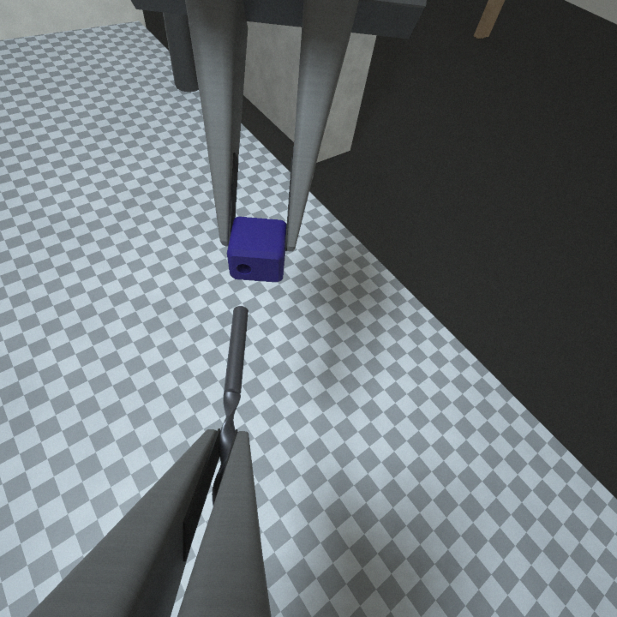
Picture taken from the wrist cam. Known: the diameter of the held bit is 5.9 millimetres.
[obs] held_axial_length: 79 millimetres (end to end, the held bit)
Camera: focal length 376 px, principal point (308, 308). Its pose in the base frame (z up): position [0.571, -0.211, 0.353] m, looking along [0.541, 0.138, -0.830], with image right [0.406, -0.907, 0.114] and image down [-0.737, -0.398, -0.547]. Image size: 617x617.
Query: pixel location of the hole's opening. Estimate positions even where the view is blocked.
(243, 269)
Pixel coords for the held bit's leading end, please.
(241, 309)
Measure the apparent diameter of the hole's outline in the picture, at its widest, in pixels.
15 px
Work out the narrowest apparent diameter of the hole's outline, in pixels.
9 px
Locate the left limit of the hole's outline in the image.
(236, 268)
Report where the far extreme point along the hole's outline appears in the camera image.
(243, 273)
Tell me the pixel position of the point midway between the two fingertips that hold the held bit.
(227, 443)
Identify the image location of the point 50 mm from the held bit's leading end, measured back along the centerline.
(227, 435)
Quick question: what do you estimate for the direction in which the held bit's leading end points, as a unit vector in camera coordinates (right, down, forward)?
[-0.02, -0.82, 0.57]
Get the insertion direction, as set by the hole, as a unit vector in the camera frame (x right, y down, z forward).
[0.03, -0.81, 0.58]
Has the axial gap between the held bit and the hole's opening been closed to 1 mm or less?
no
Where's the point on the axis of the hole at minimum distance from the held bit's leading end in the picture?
(237, 305)
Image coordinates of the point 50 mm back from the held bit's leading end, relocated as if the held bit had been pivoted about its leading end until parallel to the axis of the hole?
(220, 435)
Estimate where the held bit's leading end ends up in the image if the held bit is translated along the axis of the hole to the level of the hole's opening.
(246, 273)
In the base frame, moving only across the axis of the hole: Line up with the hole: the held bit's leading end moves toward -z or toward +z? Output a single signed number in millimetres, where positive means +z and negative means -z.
3
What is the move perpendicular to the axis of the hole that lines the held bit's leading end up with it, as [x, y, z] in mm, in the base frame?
[-0.4, 1.2, 2.7]
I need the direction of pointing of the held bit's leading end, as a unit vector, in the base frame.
[0.91, 0.42, -0.03]
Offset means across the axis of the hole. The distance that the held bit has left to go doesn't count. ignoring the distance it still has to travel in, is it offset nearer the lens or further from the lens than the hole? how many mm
further from the lens, 3 mm
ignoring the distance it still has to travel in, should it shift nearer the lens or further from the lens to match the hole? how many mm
nearer the lens, 3 mm
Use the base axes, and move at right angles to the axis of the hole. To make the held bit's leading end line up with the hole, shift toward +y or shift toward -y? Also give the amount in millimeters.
+y, 1 mm
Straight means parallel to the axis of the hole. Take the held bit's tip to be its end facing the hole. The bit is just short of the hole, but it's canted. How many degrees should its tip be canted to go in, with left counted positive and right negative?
-3°
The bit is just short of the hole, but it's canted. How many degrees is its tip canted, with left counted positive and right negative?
+3°
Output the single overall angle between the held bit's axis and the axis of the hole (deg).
3°
